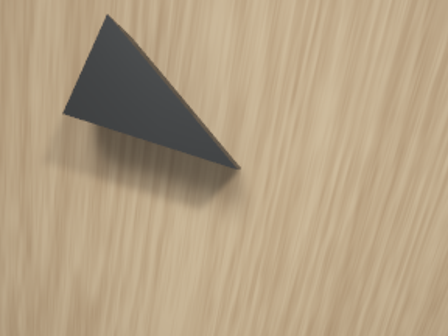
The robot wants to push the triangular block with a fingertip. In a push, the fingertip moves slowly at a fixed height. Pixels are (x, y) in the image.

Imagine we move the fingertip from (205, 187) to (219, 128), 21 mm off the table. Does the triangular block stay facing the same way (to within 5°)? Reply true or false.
false
